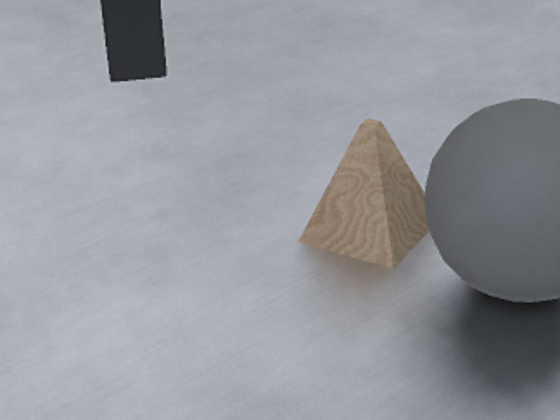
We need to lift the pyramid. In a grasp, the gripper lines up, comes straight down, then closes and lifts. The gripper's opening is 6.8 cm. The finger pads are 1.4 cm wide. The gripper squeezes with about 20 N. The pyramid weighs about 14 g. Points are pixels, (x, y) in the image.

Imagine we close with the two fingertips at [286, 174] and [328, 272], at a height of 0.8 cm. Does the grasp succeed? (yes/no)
no
